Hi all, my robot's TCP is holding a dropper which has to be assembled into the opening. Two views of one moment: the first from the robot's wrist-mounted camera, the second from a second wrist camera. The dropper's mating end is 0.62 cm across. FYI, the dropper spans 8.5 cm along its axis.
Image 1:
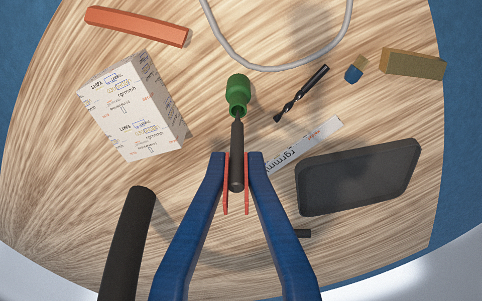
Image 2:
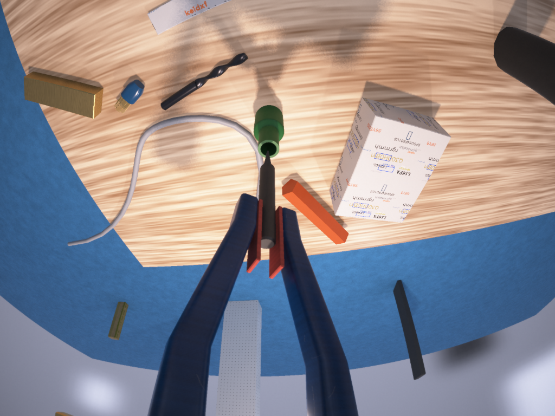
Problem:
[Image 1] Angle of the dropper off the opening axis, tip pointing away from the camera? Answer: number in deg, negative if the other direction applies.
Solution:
0
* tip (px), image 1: [237, 110]
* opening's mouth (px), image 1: [237, 111]
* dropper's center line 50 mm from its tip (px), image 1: [237, 149]
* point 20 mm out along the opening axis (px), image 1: [237, 124]
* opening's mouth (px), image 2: [268, 149]
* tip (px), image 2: [267, 151]
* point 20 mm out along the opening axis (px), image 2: [268, 164]
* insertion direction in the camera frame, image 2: [0.00, -0.68, 0.74]
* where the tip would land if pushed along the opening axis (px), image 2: [267, 150]
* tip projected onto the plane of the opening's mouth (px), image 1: [237, 109]
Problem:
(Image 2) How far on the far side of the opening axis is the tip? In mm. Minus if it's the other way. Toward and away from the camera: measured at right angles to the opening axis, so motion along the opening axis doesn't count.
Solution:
1.2
